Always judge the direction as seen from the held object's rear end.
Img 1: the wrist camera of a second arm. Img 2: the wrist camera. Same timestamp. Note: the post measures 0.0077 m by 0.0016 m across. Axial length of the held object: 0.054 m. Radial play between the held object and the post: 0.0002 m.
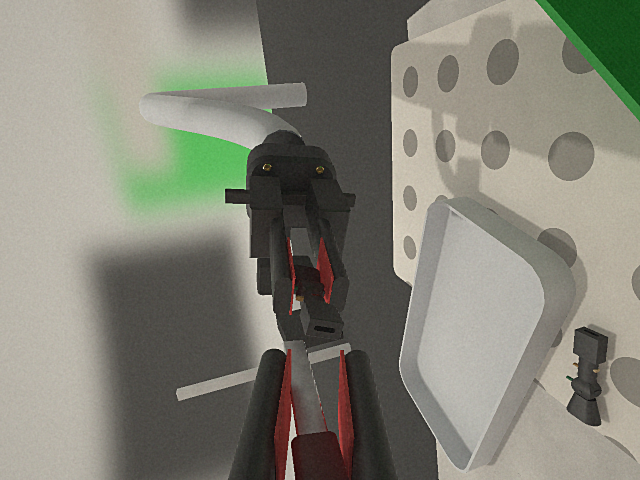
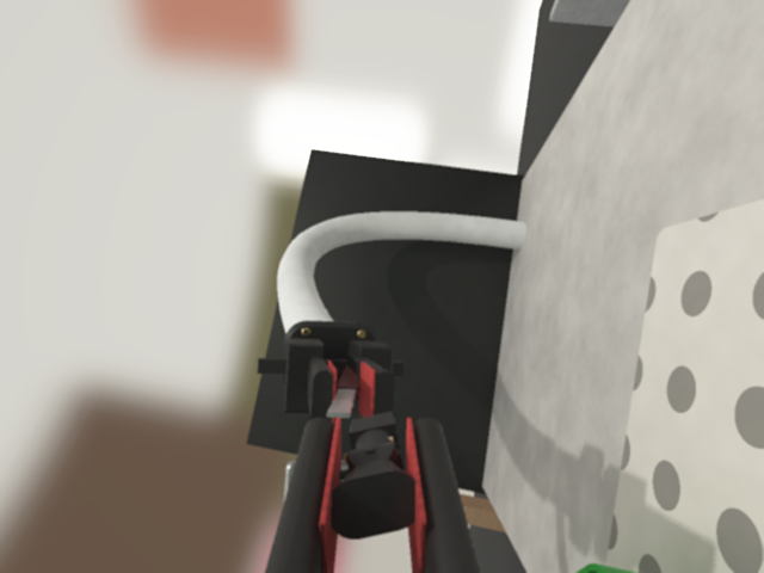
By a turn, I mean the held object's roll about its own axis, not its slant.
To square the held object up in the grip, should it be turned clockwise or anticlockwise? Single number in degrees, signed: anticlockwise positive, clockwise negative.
-11.9
